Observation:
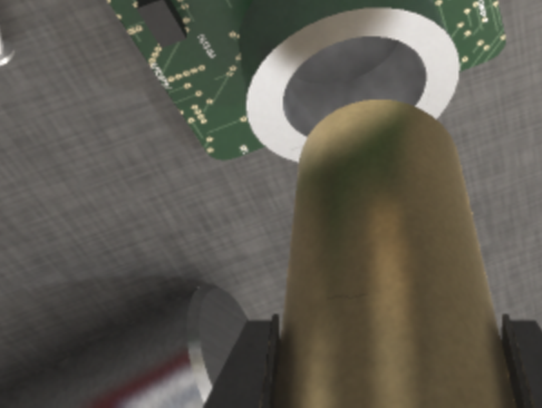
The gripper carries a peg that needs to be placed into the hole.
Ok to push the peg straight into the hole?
No. Swing the peg's tail end 9 degrees right and 18 degrees away from the camera, pivoting on its tip. Then push it straight in.
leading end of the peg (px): (379, 170)
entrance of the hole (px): (356, 92)
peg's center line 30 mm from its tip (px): (389, 347)
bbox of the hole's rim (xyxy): [282, 36, 426, 142]
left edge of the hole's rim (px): (284, 115)
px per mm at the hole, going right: 5.7
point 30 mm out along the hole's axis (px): (405, 257)
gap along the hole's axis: 16 mm
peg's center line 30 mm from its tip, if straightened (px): (443, 384)
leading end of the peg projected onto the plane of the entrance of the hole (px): (355, 93)
